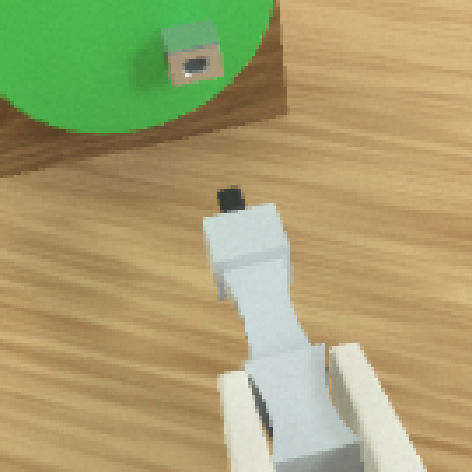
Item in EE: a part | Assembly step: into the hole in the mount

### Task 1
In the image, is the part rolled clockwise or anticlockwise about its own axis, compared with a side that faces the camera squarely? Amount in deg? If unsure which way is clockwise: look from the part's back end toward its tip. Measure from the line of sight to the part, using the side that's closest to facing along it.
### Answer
Can't tell exactly from this view: somewhere between 19° clockwise and 25° anticlockwise. A closer look or another angle would help.

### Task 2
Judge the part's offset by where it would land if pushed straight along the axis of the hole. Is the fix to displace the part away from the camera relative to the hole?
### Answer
No

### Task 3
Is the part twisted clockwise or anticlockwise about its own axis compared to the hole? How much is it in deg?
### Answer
Can't tell exactly from this view: somewhere between 11° clockwise and 33° anticlockwise. I'd look again from closer, or from another side.

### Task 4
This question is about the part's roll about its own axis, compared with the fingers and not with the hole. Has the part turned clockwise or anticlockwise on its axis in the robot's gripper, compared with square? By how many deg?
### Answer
Hard to tell from this view: probably between 36° clockwise and 8° anticlockwise. A closer look or another angle would help.

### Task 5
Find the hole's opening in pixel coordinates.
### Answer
[196, 66]

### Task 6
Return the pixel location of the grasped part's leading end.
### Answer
[228, 193]

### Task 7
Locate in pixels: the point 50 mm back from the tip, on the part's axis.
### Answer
[306, 436]

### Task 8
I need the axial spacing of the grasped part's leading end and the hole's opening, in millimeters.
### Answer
25 mm

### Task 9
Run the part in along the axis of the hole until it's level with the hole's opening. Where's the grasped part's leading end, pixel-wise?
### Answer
[199, 101]
